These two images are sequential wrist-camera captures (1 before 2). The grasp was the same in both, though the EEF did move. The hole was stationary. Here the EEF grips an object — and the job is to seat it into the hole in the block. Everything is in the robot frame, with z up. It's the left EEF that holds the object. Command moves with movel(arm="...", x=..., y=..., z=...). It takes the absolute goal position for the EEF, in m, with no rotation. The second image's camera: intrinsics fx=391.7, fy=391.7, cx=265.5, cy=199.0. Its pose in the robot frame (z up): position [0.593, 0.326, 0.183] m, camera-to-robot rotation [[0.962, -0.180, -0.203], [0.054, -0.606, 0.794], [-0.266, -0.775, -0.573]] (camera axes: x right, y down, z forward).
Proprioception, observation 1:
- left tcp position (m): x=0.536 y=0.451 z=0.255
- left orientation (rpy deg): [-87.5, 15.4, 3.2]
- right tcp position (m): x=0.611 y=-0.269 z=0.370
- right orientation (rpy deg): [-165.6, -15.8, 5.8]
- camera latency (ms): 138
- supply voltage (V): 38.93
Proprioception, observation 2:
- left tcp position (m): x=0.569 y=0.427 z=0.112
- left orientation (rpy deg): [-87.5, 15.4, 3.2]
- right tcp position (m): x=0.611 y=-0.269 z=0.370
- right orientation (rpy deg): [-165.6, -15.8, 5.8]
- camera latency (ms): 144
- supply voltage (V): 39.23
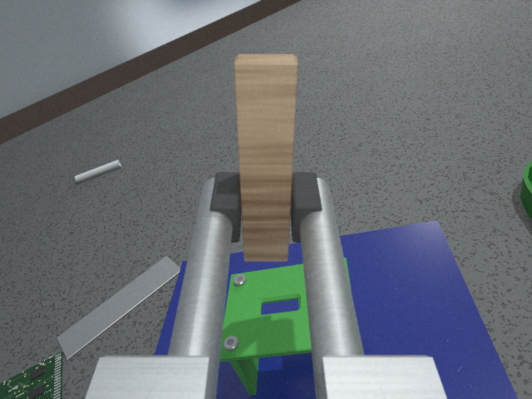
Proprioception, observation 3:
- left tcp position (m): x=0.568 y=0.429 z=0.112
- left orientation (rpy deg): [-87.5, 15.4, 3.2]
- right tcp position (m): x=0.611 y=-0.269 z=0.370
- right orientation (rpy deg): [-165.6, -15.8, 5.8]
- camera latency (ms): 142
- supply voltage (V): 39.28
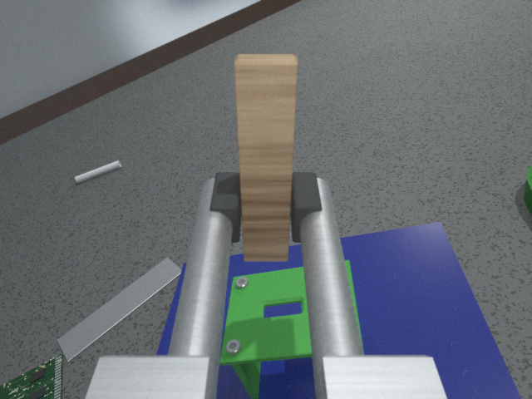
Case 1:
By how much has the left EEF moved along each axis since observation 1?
x=0.032 y=-0.022 z=-0.143
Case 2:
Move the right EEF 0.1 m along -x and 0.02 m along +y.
movel(arm="right", x=0.511, y=-0.249, z=0.370)
